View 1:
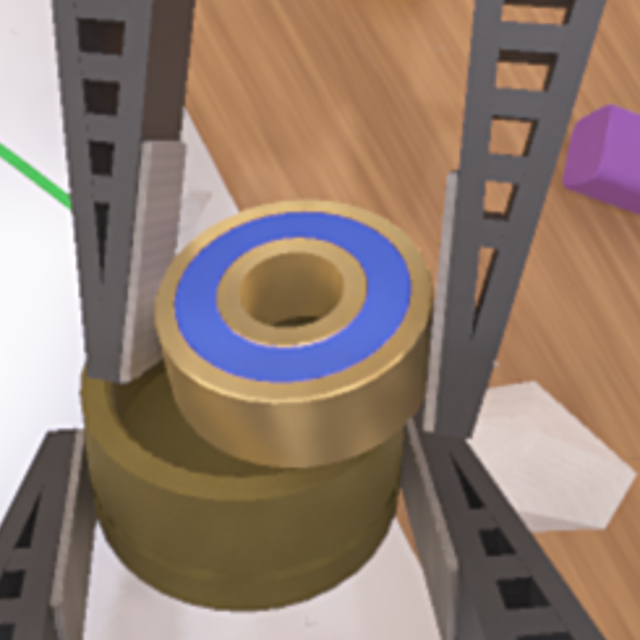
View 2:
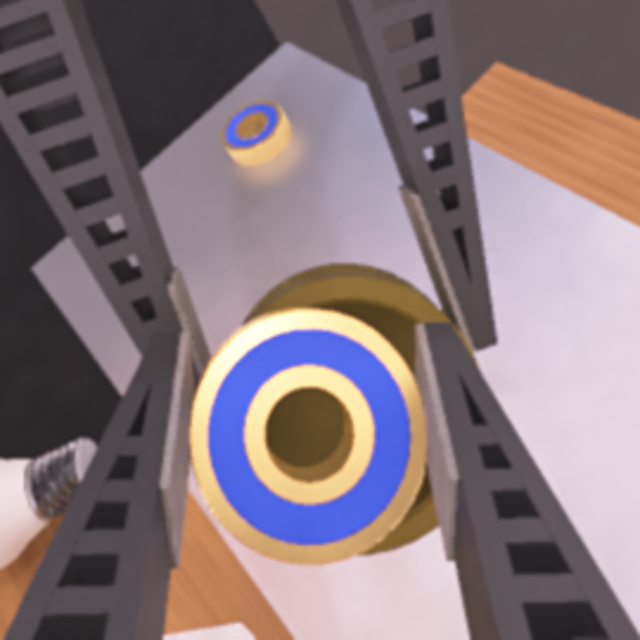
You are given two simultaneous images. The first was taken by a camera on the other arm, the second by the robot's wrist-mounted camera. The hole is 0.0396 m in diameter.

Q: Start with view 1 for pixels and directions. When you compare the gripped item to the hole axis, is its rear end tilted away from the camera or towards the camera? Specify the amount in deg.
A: 7 degrees towards

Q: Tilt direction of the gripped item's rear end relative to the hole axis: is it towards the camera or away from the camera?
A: Towards
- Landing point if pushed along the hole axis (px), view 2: [302, 413]
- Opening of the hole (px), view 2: [353, 414]
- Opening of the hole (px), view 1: [242, 369]
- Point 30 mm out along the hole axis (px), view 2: [366, 471]
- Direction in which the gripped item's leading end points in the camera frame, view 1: [0.13, 0.82, 0.56]

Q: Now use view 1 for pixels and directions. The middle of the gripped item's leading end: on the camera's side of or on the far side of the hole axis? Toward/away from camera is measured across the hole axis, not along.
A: Camera's side
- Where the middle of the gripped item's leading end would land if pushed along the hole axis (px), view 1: [301, 380]
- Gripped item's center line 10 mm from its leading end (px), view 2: [307, 430]

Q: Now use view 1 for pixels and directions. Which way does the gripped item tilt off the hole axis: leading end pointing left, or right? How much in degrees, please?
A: 6 degrees right

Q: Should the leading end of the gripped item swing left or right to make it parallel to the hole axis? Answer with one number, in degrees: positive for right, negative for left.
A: -6
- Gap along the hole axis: 5.2 mm
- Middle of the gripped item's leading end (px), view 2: [302, 422]
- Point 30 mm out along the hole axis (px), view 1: [236, 201]
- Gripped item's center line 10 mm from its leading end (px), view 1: [293, 304]
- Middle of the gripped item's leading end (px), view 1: [301, 353]
